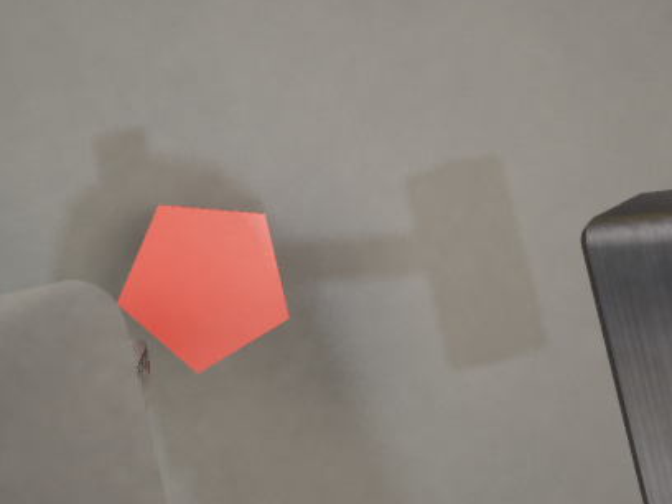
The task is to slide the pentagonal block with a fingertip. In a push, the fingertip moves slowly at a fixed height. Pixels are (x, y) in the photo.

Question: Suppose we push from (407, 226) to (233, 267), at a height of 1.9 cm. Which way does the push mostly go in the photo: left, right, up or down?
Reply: left

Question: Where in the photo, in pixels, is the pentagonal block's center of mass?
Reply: (207, 273)

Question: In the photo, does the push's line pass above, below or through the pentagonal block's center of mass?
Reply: Through it

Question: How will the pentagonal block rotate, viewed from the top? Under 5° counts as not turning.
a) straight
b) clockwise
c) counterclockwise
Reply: a
